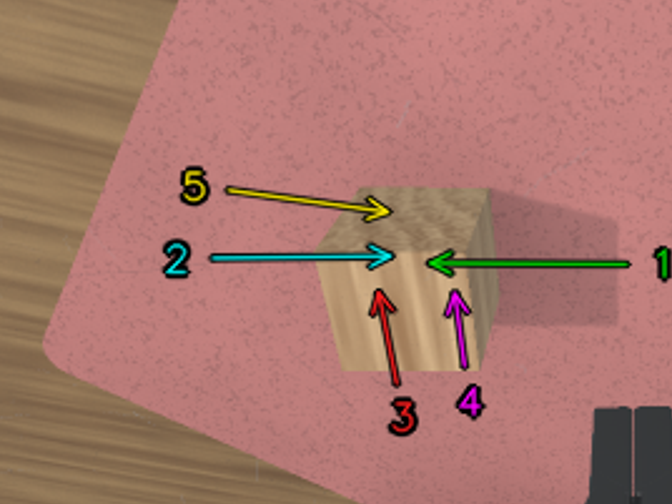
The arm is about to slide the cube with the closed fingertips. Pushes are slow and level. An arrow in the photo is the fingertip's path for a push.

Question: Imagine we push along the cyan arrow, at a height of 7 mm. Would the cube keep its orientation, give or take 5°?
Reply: Yes.
